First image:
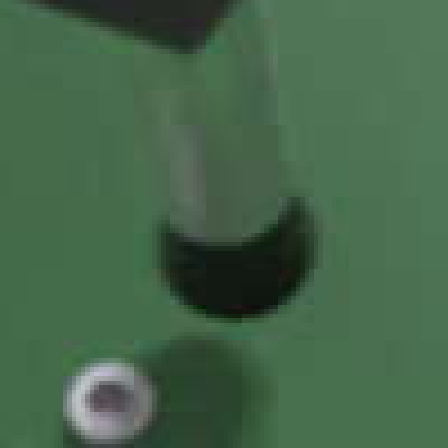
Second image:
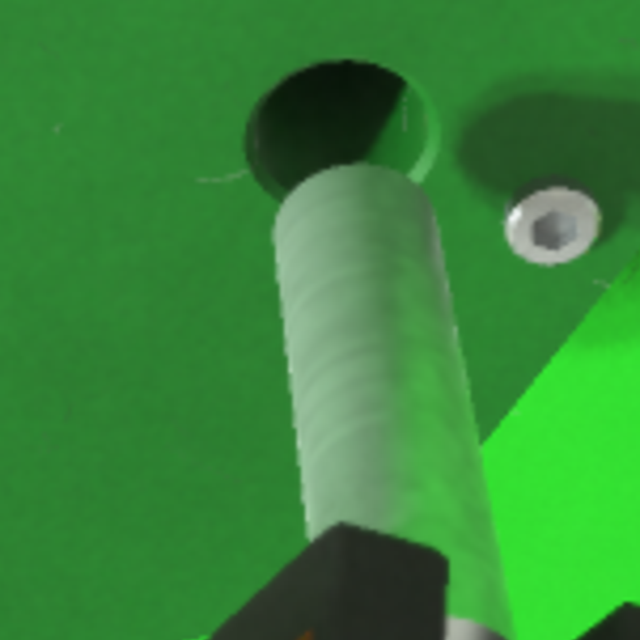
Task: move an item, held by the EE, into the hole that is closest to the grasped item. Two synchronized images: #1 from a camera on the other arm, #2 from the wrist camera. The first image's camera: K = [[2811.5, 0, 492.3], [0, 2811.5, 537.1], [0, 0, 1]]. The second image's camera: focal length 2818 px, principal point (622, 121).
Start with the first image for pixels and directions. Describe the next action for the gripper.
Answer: It's lined up and straight, so slide it straight in.
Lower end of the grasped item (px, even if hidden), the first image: (225, 187)
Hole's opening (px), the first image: (234, 249)
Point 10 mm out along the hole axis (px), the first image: (217, 173)
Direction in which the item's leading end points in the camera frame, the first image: [0.02, 0.37, 0.93]
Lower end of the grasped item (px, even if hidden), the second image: (353, 220)
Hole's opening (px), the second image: (342, 138)
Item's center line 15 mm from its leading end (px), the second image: (381, 401)
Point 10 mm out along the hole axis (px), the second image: (359, 246)
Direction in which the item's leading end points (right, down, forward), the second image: [-0.17, -0.57, 0.81]
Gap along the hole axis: 8.0 mm
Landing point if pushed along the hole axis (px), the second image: (340, 135)
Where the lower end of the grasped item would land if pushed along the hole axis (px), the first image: (238, 247)
